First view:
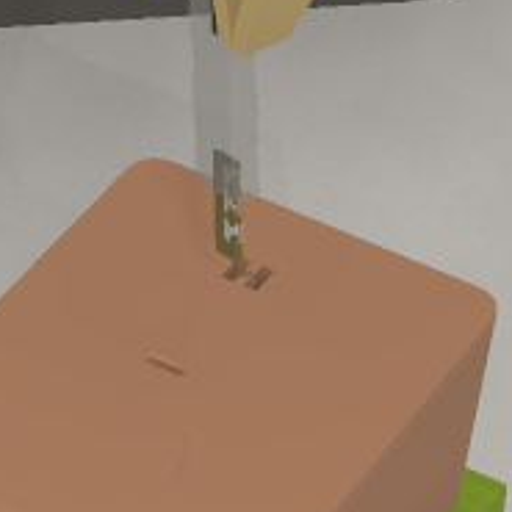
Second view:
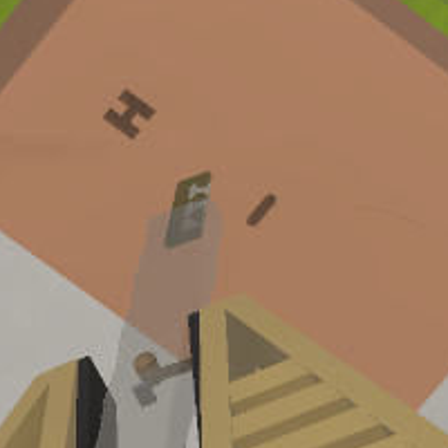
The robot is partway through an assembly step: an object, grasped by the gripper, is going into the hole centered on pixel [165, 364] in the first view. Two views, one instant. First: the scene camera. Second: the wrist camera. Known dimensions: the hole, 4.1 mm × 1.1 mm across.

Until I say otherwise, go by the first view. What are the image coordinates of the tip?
(228, 255)
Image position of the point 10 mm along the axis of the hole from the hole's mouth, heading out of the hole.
(176, 282)
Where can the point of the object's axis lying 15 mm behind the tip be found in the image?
(225, 114)
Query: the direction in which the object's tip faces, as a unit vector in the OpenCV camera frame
[0.04, 0.82, 0.57]
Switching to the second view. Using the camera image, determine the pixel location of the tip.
(194, 179)
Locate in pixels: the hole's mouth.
(261, 211)
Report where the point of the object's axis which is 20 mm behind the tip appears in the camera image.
(170, 300)
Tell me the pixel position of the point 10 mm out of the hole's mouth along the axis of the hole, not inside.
(274, 257)
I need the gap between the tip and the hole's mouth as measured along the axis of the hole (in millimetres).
7
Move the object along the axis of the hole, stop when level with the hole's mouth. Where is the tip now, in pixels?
(189, 150)
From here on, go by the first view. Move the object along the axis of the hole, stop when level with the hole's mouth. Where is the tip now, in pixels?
(220, 313)
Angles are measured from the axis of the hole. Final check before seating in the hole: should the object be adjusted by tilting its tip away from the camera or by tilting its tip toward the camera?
It should be adjusted by tilting its tip 9° away from the camera.
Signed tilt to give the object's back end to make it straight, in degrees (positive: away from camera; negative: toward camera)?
-9°
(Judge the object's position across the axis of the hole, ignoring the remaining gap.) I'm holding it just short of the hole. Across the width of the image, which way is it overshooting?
To the right.
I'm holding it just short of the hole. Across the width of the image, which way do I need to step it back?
To the left.
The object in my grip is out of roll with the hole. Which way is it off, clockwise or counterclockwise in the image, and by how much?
Clockwise, by 25°.
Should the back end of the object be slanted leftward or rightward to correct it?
It should be slanted rightward.
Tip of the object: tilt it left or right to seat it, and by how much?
Left by 9°
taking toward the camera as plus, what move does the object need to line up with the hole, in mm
+9 mm
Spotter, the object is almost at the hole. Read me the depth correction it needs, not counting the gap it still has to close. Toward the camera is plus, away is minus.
+9 mm
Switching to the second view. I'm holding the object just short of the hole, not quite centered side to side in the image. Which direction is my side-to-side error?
Leftward.
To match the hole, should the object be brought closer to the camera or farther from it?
Farther
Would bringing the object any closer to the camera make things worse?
Yes
